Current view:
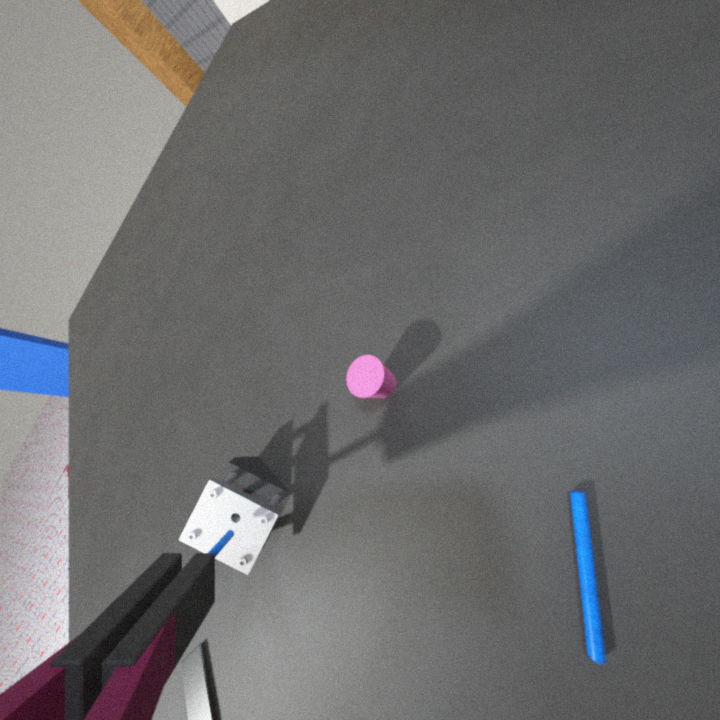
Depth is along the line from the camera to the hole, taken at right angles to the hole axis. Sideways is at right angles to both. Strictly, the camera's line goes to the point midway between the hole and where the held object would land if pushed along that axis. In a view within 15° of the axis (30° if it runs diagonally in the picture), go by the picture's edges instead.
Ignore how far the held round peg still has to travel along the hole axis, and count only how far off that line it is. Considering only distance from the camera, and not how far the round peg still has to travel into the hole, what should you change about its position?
Move it closer to the camera

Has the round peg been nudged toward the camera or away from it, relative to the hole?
Away from it

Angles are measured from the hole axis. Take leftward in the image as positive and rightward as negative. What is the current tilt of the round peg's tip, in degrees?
-4°

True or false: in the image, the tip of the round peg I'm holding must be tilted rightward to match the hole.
False

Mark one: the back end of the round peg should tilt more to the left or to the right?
right
